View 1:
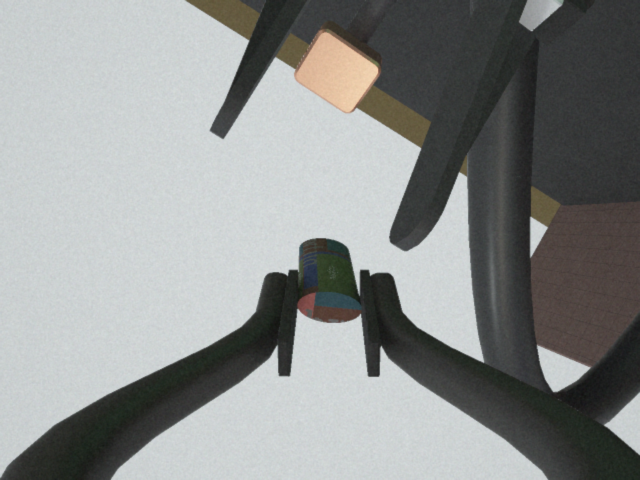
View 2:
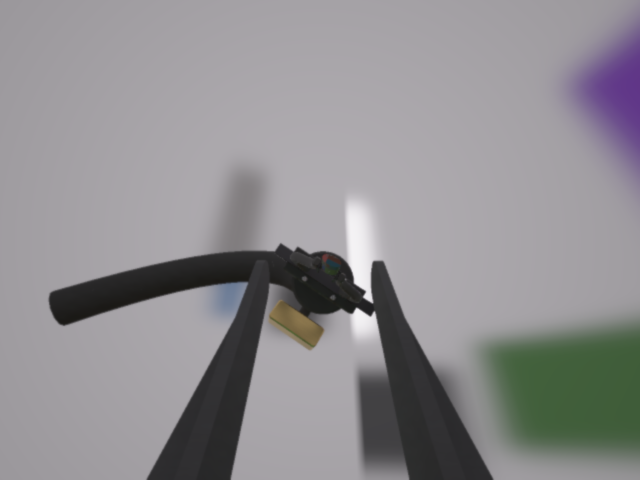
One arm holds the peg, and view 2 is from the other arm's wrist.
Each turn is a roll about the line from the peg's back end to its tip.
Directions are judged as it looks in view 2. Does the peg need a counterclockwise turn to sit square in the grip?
No
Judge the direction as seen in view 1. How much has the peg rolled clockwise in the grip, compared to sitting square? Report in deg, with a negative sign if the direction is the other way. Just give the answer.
7
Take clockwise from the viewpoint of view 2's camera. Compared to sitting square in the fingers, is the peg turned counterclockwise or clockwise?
Counterclockwise
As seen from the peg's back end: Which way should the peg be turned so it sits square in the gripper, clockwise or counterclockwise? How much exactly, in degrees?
Counterclockwise, 7°
